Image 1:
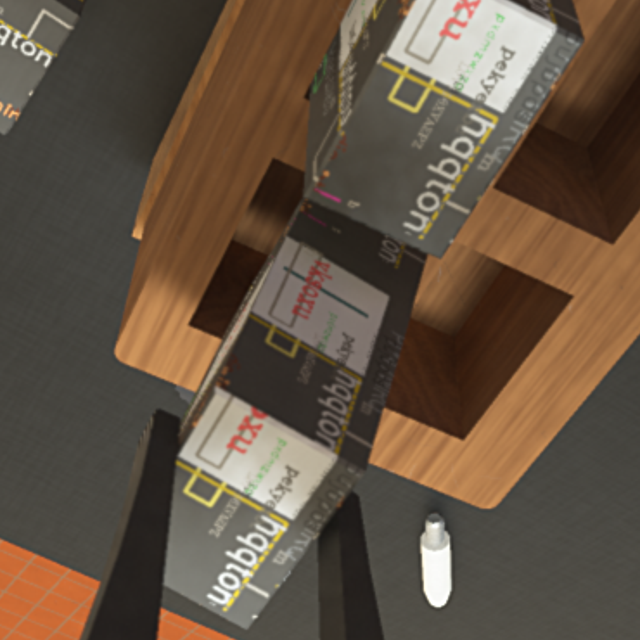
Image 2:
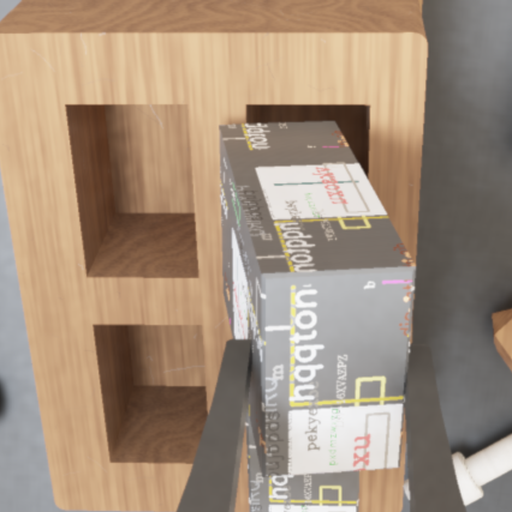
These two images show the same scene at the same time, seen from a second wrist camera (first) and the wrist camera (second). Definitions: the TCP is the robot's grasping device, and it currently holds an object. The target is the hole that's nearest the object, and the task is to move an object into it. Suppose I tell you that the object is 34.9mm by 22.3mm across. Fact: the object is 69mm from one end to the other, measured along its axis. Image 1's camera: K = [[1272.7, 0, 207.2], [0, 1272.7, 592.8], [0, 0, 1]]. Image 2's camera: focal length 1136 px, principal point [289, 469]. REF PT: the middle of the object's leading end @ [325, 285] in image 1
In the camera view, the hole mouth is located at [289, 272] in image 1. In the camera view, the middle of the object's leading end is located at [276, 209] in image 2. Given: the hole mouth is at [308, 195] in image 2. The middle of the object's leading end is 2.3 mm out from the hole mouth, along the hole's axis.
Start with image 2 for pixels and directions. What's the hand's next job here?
Swing the object's rear end 11° left, pivoting on its tip. Move the object 6.0 mm right and 2.6 mm towards the camera. Then slide it straight in.
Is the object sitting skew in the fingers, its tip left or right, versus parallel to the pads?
Left
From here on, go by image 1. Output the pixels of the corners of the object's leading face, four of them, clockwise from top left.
[319, 175], [428, 239], [330, 383], [231, 326]
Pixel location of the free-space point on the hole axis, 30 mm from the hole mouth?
[281, 372]
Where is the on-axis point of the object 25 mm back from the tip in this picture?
[296, 357]
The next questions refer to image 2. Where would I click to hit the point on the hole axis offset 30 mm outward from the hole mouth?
[302, 258]
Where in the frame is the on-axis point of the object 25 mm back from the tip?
[294, 259]
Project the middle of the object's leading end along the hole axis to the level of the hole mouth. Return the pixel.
[277, 204]
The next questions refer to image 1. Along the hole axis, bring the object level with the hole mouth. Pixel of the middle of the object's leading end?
[325, 278]
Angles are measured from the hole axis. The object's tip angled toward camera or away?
away
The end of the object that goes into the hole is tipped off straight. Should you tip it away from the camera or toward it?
toward
